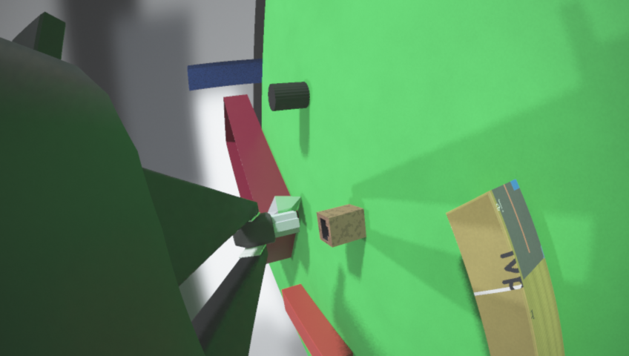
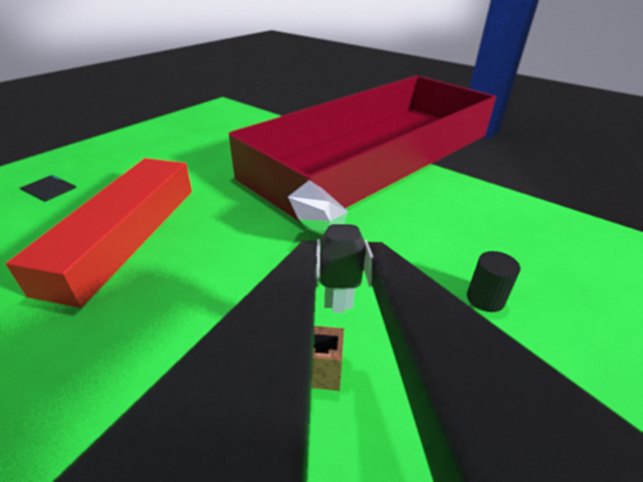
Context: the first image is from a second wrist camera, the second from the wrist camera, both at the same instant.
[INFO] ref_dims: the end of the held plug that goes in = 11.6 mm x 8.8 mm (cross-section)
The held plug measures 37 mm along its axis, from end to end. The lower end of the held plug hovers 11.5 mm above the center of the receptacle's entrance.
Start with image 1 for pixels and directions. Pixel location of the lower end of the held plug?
(296, 221)
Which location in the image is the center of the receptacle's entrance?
(324, 229)
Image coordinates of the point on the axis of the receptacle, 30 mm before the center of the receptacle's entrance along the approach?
(271, 242)
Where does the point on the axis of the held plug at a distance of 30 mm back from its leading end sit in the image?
(244, 232)
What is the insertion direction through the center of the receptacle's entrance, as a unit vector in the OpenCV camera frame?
[0.91, -0.18, 0.37]
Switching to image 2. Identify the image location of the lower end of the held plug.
(338, 302)
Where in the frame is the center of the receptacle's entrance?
(323, 341)
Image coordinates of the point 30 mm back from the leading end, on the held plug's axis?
(342, 246)
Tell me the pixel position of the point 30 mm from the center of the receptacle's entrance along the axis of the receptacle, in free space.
(324, 289)
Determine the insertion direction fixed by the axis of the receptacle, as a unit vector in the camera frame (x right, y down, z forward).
[-0.01, 0.79, 0.61]
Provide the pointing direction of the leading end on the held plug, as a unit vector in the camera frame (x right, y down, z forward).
[-0.03, 0.78, 0.62]
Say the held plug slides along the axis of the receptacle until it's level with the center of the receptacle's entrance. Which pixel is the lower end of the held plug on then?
(337, 321)
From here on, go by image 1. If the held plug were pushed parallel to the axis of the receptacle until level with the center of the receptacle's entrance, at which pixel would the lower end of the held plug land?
(314, 216)
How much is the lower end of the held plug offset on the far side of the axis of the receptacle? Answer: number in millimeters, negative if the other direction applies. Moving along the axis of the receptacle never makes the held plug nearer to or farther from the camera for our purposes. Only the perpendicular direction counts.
9
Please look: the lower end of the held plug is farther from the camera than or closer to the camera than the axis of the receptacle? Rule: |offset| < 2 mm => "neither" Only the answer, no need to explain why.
Farther
